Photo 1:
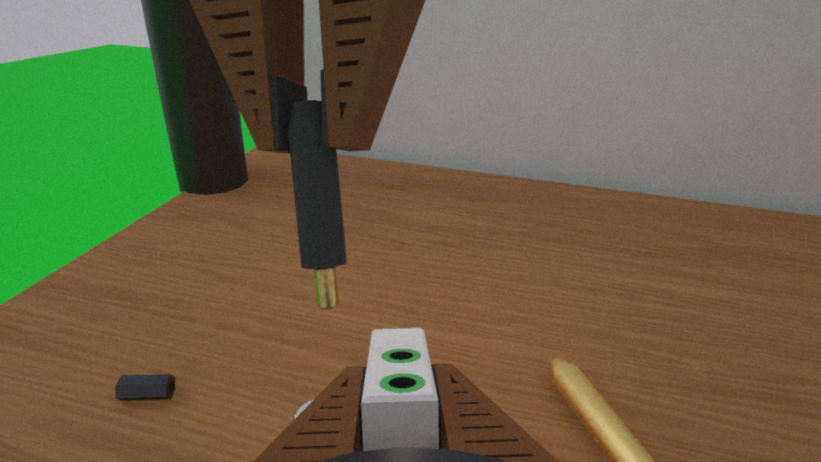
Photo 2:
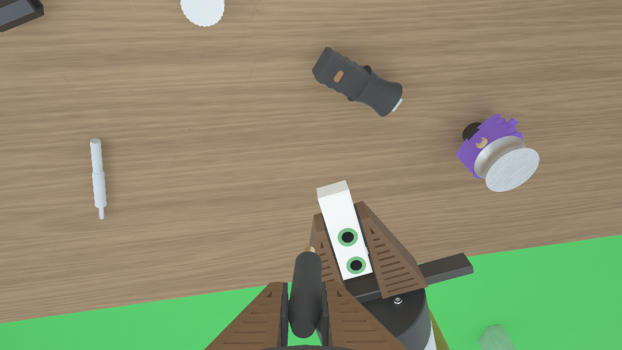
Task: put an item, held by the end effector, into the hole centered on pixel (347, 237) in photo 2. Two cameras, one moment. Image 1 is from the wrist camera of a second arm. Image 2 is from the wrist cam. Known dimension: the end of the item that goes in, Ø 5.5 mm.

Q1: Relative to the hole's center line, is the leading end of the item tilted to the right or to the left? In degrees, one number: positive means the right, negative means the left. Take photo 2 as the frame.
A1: 3
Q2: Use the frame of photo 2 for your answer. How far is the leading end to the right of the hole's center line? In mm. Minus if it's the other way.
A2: -18.6
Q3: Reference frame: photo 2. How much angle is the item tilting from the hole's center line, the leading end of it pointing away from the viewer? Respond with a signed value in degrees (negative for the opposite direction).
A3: 1
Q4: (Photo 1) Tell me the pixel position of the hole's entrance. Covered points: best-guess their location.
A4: (401, 355)
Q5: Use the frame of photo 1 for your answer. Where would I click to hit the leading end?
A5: (328, 307)
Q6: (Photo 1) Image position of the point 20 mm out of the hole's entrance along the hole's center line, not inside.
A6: (399, 275)
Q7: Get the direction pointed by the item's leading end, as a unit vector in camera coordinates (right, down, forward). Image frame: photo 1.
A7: [0.08, 0.99, 0.08]
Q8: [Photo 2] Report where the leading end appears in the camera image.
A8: (309, 250)
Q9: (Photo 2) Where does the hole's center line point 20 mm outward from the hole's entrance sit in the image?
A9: (353, 258)
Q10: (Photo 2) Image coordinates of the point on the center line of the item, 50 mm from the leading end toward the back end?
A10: (303, 326)
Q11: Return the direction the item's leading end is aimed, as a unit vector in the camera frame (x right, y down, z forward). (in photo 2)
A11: [0.05, -0.28, 0.96]
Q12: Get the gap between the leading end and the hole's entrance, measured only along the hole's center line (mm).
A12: 11.4 mm
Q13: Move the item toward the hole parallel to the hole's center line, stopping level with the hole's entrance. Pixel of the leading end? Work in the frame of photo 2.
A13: (309, 239)
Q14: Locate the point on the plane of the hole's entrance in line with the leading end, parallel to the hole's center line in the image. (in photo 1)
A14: (330, 351)
